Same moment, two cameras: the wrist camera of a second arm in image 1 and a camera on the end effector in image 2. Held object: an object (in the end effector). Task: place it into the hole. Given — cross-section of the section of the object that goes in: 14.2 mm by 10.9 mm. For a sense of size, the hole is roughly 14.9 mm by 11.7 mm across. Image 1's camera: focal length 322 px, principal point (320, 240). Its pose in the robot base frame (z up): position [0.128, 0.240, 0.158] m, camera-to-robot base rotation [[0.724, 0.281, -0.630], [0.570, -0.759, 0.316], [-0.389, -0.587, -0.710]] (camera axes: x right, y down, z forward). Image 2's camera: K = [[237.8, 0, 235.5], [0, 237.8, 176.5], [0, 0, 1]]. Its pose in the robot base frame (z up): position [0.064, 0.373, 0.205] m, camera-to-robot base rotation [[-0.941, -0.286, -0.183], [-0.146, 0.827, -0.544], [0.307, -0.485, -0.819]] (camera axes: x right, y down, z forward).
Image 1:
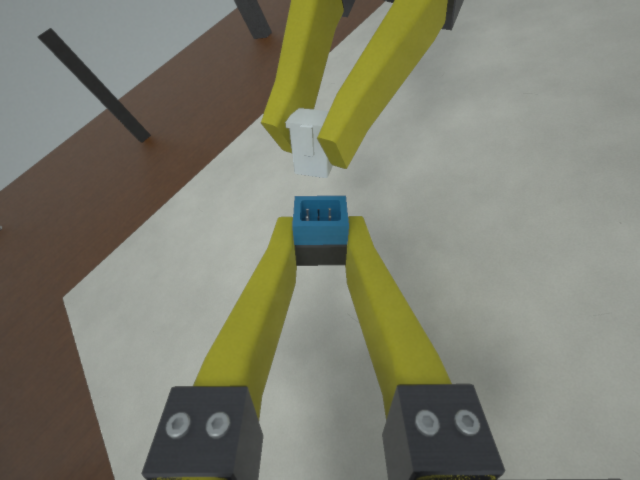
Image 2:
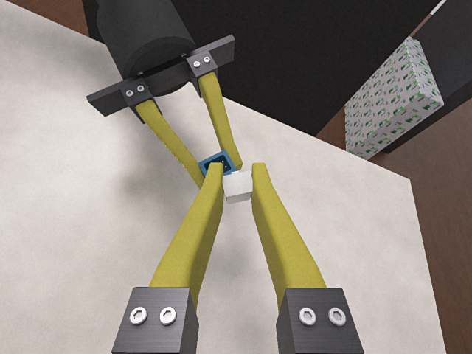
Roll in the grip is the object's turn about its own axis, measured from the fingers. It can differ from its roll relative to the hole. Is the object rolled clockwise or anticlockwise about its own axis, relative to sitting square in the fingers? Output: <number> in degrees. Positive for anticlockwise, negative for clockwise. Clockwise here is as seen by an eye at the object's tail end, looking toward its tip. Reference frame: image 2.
13

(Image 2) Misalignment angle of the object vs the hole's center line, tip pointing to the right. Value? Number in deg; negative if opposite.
-1

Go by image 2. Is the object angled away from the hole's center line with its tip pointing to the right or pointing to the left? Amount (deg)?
1 deg left

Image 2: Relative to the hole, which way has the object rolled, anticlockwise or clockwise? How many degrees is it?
16 deg clockwise

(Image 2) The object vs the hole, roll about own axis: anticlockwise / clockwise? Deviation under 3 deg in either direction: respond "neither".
clockwise

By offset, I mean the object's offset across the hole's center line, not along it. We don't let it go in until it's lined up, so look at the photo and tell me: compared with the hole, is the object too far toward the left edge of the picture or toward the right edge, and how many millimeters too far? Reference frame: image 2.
Toward the right edge, 9.6 mm

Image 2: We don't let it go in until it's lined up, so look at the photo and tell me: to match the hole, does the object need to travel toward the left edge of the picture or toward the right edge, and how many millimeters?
Toward the left edge, 9.6 mm

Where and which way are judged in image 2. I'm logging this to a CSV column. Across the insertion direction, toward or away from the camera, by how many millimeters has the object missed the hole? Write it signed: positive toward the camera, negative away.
20.1

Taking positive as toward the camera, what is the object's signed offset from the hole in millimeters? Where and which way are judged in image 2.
+20.1 mm

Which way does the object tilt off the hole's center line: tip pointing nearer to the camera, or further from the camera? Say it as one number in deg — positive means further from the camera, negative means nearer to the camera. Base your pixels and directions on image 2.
0
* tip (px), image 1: (314, 168)
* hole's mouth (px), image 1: (320, 210)
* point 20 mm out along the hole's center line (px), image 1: (320, 164)
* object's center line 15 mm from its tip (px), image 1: (312, 135)
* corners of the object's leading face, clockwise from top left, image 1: (301, 159), (334, 163), (327, 178), (293, 174)
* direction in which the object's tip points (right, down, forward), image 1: [0.03, 0.68, 0.73]
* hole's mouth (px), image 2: (217, 166)
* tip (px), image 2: (237, 193)
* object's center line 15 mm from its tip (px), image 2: (237, 187)
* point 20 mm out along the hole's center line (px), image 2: (214, 154)
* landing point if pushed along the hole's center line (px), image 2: (237, 194)
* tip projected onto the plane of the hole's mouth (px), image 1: (314, 174)

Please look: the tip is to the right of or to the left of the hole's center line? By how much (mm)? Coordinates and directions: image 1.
2.1 mm left
